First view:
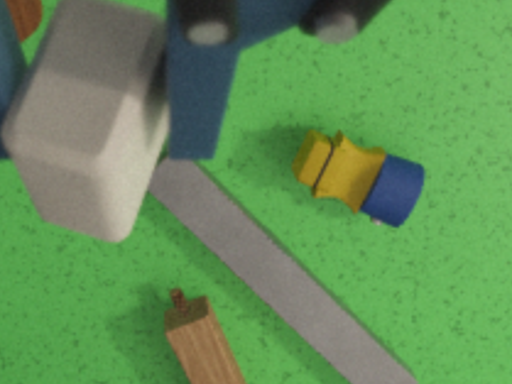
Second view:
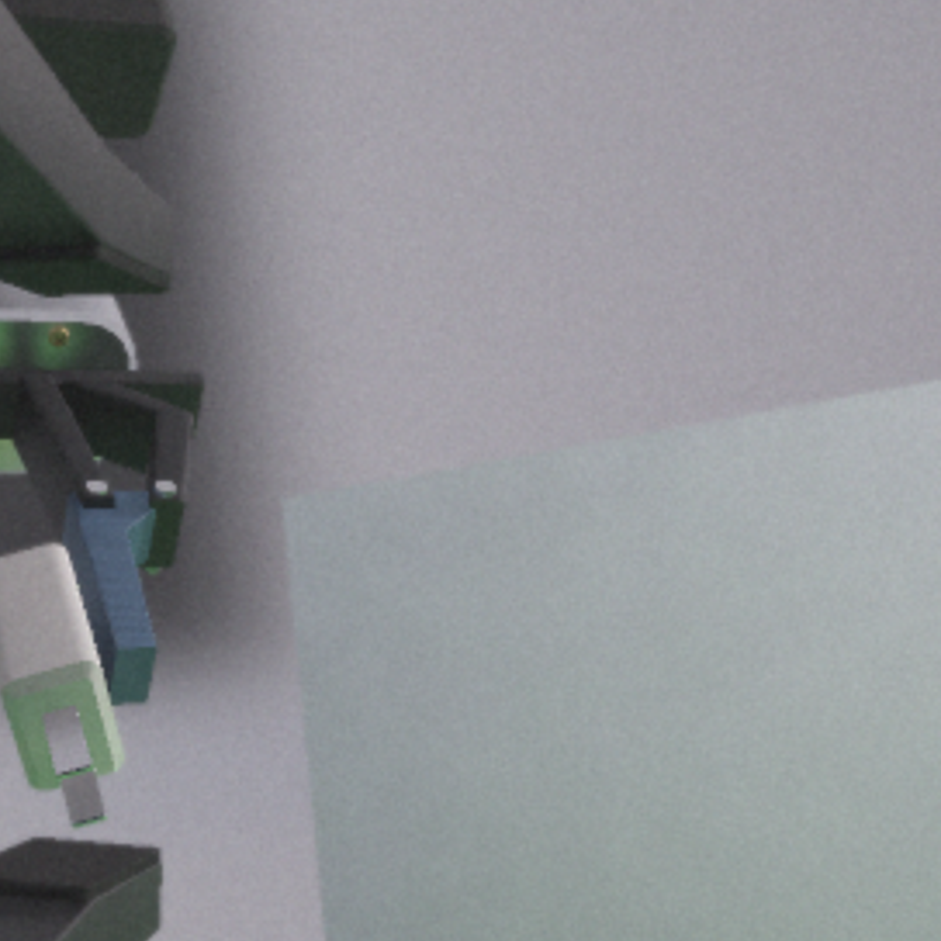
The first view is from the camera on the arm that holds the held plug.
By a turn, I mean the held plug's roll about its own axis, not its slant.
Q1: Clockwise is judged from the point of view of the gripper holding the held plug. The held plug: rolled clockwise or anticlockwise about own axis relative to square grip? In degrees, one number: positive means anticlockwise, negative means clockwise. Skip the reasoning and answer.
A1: -18
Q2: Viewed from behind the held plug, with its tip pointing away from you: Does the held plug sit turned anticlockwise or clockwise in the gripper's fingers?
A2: clockwise
